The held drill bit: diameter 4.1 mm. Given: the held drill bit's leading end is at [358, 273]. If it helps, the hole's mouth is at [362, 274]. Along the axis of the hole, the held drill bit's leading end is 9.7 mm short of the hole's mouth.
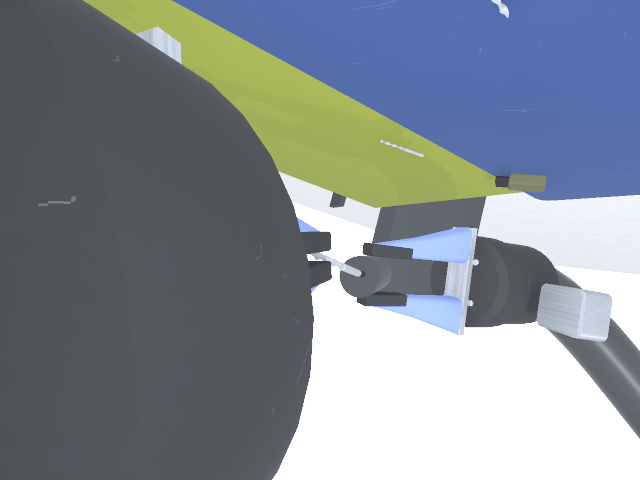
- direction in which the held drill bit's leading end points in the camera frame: [0.41, 0.22, 0.88]
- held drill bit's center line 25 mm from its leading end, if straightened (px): [346, 276]
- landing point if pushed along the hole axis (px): [362, 272]

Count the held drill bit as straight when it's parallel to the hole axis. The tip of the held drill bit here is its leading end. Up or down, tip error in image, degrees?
Down 11°

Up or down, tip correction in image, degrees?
Up 11°

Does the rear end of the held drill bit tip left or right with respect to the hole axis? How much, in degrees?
left, 3°

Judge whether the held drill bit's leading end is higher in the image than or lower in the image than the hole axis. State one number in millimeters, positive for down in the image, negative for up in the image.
-1.2
